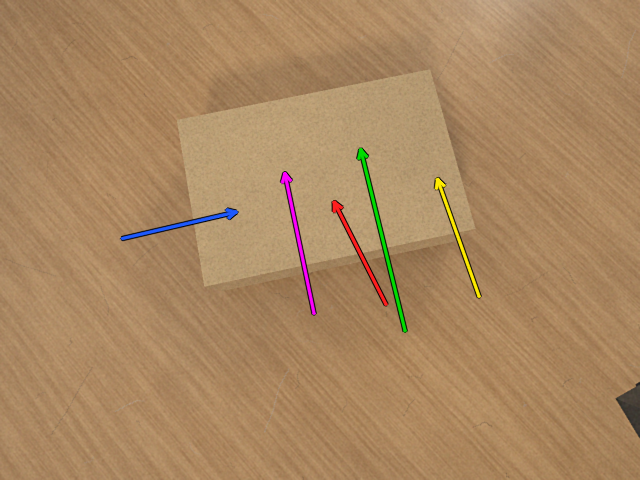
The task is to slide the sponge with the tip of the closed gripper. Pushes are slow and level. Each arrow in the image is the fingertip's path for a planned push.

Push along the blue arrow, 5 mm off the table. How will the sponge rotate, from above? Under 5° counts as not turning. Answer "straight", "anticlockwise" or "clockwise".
straight
